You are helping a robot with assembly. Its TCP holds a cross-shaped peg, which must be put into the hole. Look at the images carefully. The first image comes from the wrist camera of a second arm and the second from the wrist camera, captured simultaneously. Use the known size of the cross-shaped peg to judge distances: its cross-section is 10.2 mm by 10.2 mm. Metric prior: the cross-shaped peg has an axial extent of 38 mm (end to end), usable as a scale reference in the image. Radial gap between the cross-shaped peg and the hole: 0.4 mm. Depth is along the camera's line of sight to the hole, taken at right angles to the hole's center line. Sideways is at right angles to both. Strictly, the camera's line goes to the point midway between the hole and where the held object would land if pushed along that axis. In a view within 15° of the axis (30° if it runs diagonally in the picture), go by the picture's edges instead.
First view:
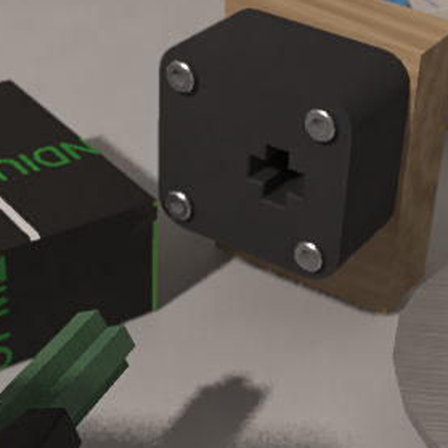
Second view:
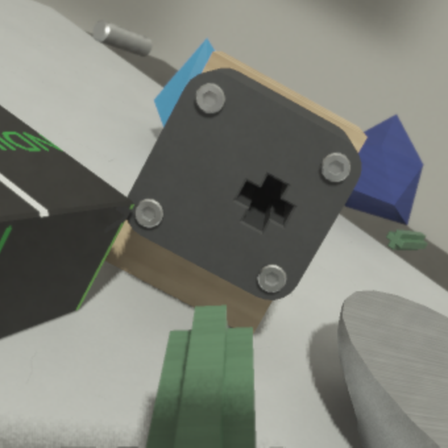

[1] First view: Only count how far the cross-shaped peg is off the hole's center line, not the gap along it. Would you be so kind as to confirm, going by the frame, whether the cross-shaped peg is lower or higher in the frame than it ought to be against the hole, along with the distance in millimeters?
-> Lower, 3.7 mm

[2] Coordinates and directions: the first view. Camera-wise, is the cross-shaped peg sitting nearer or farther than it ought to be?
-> farther

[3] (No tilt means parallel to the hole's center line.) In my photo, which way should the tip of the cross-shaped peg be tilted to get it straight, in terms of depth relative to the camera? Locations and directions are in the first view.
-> Toward the camera

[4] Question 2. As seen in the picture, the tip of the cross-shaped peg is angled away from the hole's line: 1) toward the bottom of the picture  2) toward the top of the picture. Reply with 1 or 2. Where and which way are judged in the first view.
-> 2

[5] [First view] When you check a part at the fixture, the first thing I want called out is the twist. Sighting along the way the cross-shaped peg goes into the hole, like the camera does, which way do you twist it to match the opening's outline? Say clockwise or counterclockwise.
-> clockwise
